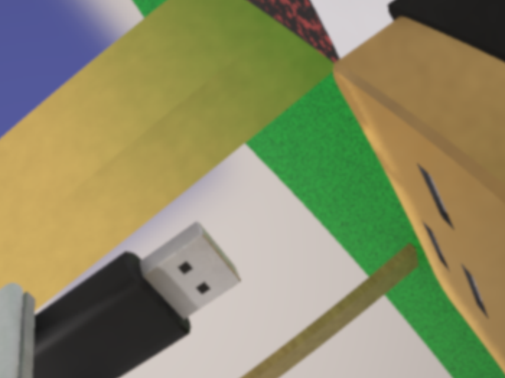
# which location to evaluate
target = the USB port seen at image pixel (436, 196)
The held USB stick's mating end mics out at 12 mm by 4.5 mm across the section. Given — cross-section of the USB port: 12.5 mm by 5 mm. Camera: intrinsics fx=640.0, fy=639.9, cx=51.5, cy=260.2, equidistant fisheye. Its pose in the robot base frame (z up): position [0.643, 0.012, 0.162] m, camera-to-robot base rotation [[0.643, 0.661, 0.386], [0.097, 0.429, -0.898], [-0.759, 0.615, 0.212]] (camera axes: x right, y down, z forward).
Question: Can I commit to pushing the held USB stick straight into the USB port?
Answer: Not yet. Shift the held USB stick 12.5 mm down in the image and 3.6 mm away from the camera. Then guide it straight in.

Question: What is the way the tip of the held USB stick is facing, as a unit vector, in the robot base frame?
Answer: [-0.02, 0.15, -0.99]

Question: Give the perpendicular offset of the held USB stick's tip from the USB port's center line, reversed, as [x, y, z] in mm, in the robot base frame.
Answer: [12.2, 4.3, 0.7]

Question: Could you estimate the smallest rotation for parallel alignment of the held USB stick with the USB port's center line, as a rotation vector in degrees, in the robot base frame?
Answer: [0, -1, 0]

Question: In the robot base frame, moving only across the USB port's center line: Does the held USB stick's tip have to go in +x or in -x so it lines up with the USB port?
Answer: +x

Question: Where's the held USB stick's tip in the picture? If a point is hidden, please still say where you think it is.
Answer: [220, 251]

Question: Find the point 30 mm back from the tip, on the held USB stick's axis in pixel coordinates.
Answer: [78, 346]

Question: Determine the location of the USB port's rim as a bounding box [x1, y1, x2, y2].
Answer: [416, 162, 454, 231]

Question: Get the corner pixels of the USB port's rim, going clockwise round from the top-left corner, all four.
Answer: [416, 162], [430, 174], [454, 231], [441, 216]

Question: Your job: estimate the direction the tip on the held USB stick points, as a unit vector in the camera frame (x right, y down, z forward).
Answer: [0.75, -0.56, -0.35]

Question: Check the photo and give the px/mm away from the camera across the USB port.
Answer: 1.2

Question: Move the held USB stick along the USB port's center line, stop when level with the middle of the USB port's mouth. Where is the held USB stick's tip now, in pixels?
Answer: [396, 129]

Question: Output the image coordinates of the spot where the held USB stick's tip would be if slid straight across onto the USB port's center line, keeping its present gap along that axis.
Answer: [262, 313]

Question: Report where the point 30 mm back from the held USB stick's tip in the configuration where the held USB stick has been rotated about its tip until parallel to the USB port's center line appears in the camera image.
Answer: [76, 344]
